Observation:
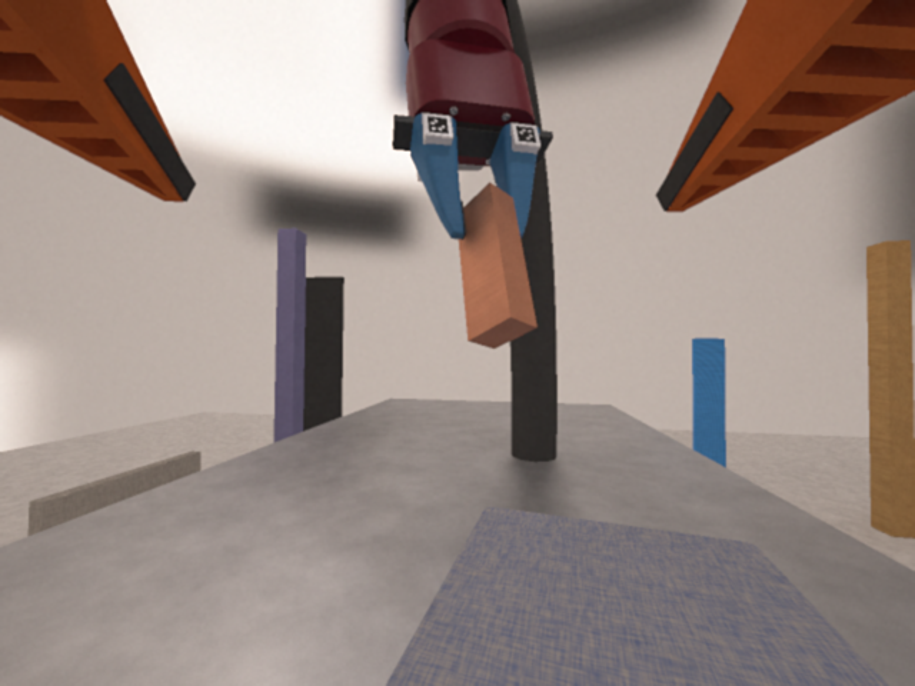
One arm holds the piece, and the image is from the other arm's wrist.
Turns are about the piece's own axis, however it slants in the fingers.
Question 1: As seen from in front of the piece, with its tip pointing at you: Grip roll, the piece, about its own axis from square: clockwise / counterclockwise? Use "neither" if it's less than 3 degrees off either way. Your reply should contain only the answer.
clockwise
